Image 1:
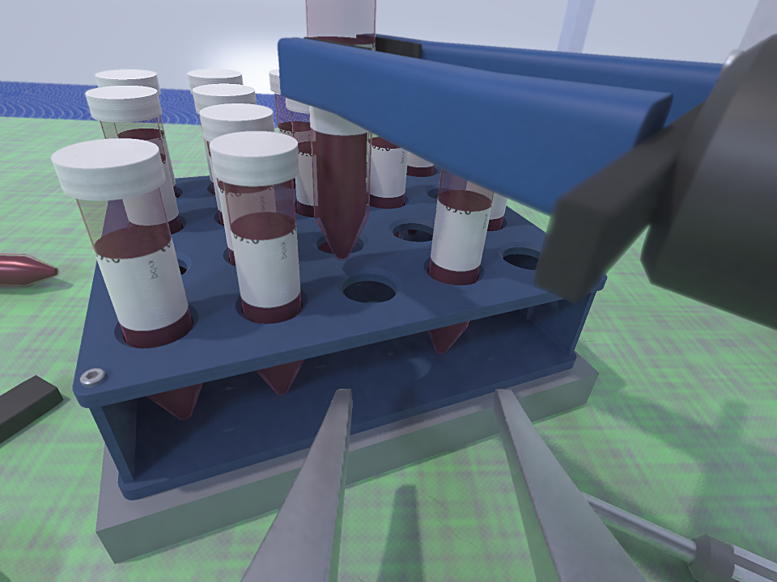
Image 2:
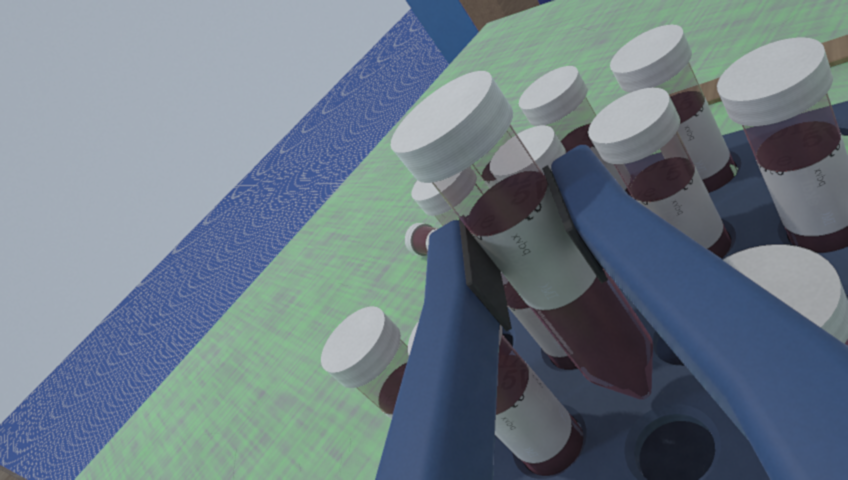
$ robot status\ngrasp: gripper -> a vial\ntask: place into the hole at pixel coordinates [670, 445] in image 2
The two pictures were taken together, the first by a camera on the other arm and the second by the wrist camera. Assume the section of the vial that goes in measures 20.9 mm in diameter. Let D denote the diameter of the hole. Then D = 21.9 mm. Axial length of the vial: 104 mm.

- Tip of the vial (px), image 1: (341, 257)
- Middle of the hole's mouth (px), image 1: (369, 284)
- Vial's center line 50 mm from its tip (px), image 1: (341, 131)
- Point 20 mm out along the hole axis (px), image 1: (371, 239)
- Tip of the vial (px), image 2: (642, 391)
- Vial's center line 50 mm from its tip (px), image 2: (562, 280)
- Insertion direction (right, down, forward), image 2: [0.57, 0.67, 0.47]
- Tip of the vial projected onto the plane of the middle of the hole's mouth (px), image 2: (650, 403)
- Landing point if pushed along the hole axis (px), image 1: (341, 270)
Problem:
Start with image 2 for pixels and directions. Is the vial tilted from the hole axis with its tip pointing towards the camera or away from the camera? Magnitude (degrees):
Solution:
0°
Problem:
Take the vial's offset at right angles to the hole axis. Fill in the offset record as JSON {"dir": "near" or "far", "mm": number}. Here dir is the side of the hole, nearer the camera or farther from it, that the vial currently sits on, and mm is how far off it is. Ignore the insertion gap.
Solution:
{"dir": "far", "mm": 14.8}
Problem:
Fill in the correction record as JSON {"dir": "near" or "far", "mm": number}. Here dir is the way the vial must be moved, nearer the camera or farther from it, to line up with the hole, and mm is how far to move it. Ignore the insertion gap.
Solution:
{"dir": "near", "mm": 14.8}
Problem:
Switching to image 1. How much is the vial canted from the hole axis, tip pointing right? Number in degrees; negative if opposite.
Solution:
0
